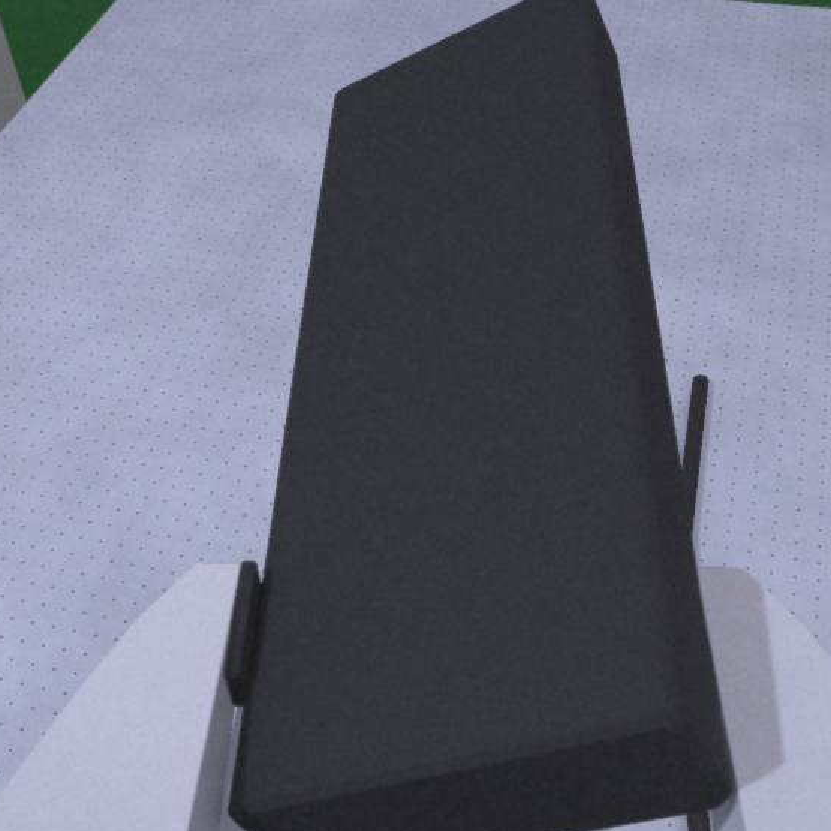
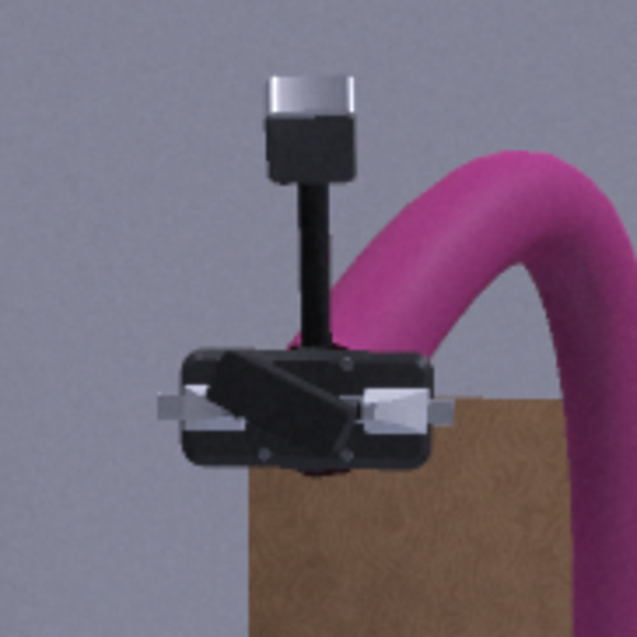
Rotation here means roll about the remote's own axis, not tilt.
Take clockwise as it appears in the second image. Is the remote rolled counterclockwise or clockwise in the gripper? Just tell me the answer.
Clockwise
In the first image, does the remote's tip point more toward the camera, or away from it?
Away
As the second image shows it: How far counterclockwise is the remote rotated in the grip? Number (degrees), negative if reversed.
-26
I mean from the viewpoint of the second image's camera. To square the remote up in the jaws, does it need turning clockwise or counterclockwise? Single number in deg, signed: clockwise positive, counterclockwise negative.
-26
